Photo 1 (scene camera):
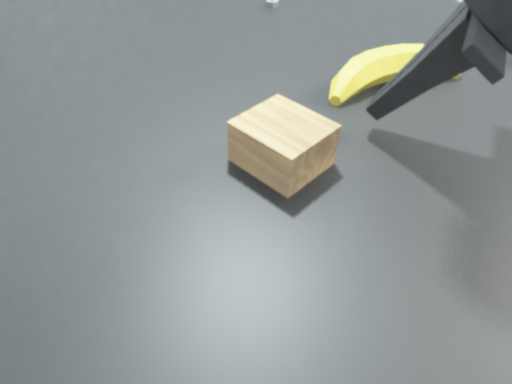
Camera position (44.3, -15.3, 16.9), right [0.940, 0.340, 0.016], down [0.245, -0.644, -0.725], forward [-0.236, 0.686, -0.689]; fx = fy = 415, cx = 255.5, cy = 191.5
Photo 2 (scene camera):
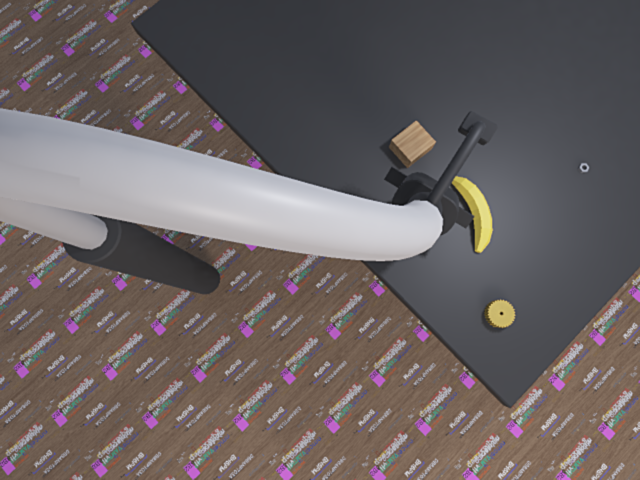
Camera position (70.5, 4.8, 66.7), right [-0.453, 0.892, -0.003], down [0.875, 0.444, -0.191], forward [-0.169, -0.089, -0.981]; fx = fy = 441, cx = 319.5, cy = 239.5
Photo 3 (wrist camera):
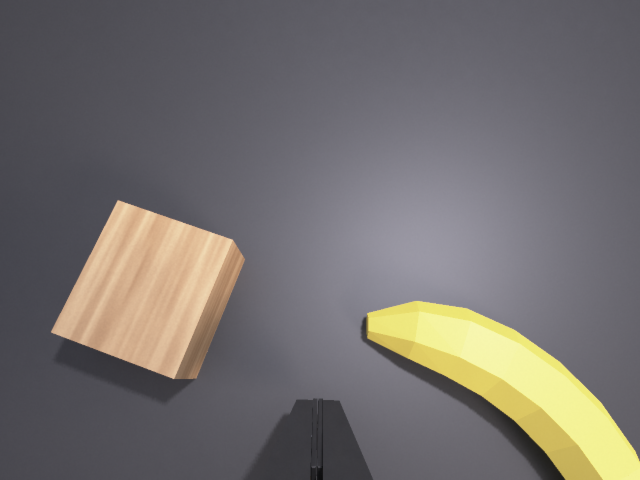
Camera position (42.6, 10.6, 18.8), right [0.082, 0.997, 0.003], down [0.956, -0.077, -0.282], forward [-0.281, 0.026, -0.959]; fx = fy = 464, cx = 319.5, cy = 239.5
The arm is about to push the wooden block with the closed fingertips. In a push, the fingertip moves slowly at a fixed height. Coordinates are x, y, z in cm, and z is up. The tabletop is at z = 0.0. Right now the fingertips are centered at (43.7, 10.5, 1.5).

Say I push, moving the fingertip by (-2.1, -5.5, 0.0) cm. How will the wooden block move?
It slides, and turns clockwise by about 25° (seen from above).

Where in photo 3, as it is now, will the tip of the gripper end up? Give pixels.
(161, 362)

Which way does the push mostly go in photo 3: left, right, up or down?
left

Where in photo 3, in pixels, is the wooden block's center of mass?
(158, 292)

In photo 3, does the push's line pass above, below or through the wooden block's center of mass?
Below it

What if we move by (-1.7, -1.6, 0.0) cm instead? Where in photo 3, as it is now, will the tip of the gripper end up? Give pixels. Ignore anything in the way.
(270, 364)

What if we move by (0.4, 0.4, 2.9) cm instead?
(334, 430)
